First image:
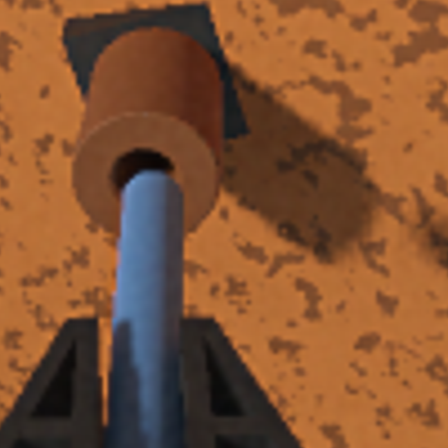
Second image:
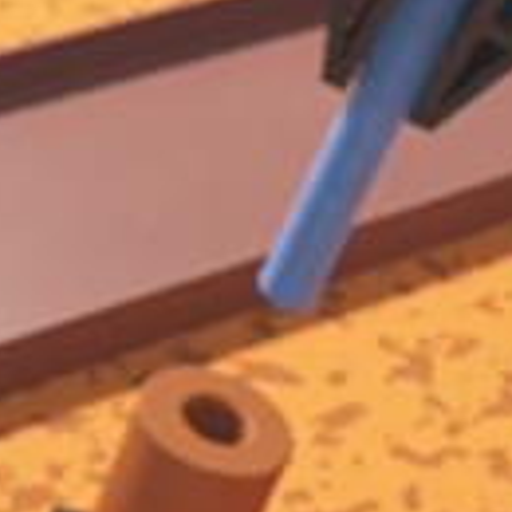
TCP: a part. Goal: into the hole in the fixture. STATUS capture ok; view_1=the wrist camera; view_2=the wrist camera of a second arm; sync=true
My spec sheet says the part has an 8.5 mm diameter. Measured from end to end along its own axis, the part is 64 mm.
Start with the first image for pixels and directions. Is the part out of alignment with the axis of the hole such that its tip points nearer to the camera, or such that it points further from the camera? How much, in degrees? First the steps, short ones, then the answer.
Tip at x=153, y=197
30 mm back along its center line: x=147, y=332
If it were straight, that would be at x=139, y=330
The difference has a component of 1.6 px further from the camera
At about 7.03 px/mm, that's 1.6 / 7.03 = 0.2 mm
Its rear end leans asin(0.2 / 30) = 0° that way
Final answer: 0°

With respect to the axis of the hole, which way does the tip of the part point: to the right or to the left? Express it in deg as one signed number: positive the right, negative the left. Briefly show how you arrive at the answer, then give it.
Tip at x=153, y=197
30 mm back along its center line: x=147, y=332
If it were straight, that would be at x=139, y=330
The difference has a component of 8.1 px to the right
At about 8.45 px/mm, that's 8.1 / 8.45 = 1.0 mm
Its rear end leans asin(1.0 / 30) = 2° that way, so its tip points to the left
Final answer: -2

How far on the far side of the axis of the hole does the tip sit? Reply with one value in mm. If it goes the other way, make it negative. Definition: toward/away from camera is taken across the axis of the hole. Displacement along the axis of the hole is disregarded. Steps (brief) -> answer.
The first image: tip at x=153, y=197, hole at x=145, y=180
The second image: tip at x=286, y=290, hole at x=218, y=419
Let g be the gap along the axis, d the offset away from the first image's camera, and s the offset to the right in the first image
s ≈ 1.5 mm
In the first image it looks 2.3 mm out along the axis: 0.51 g + 0.86 d - 0.01 s = 2.3
In the second image it looks 20.8 mm out along the axis: 0.8 g - 0.59 d = 20.8
Solving: g = 19.5 mm, d = -8.9 mm
Final answer: -8.9
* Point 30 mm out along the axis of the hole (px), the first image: x=131, y=292
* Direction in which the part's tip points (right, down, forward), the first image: [0.08, -0.34, 0.94]
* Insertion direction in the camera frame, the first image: [0.11, -0.33, 0.94]
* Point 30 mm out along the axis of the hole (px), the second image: x=289, y=257
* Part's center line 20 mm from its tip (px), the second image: x=340, y=181
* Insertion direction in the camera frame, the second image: [-0.38, 0.78, 0.50]
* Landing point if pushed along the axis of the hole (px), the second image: x=241, y=391
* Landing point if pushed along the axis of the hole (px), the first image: x=160, y=132
